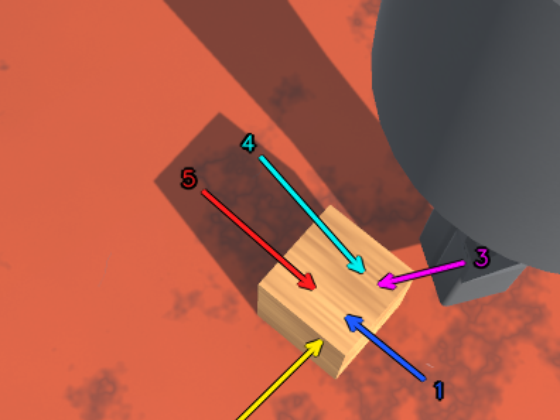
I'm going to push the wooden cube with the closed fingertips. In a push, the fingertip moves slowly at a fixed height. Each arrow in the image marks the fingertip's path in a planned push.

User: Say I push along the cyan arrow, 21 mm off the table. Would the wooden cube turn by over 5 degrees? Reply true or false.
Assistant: true
